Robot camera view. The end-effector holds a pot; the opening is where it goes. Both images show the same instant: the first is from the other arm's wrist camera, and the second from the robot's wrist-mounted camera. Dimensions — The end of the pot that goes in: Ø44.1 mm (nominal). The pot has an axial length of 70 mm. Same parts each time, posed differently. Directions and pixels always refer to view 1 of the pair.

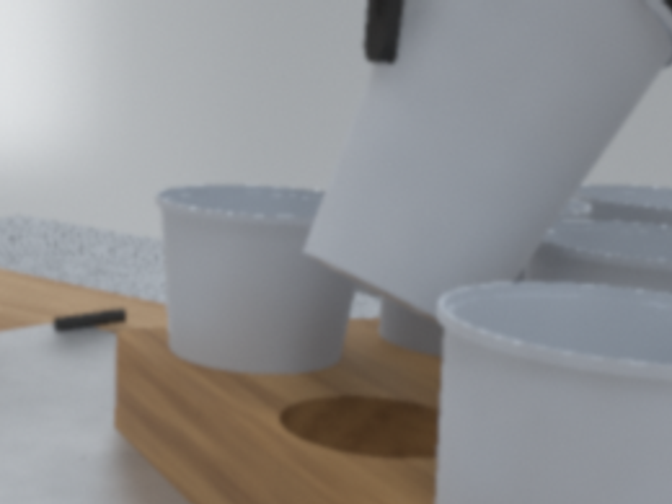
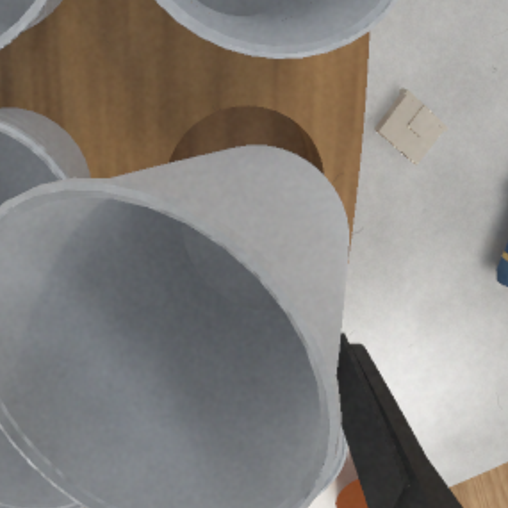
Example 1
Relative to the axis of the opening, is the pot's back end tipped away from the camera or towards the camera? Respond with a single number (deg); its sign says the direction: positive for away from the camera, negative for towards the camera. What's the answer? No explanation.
13

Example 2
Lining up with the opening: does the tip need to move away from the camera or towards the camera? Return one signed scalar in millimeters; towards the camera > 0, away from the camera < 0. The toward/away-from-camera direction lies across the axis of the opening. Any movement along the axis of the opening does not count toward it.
2.3

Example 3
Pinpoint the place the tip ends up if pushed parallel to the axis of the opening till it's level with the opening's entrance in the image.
(371, 421)

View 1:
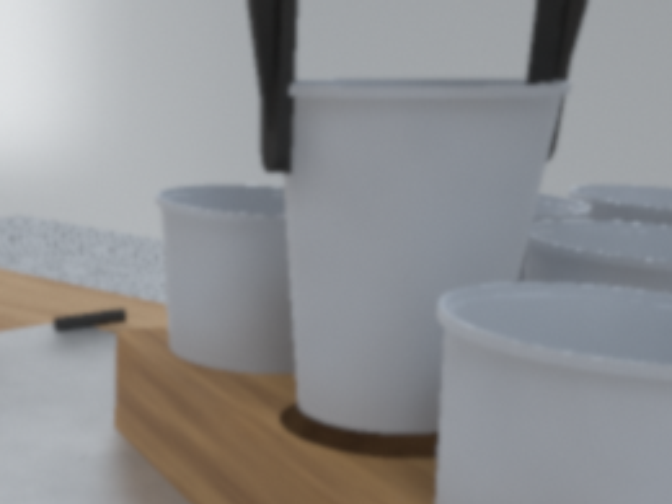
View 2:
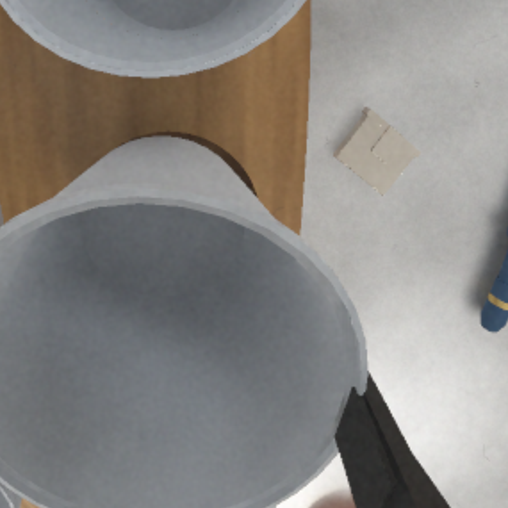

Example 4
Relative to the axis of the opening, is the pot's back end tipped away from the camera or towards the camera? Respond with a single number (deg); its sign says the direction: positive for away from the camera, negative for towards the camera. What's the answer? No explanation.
0

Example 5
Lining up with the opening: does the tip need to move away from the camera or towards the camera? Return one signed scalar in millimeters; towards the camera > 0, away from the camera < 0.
-0.7

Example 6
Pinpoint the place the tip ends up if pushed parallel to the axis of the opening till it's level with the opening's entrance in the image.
(387, 426)
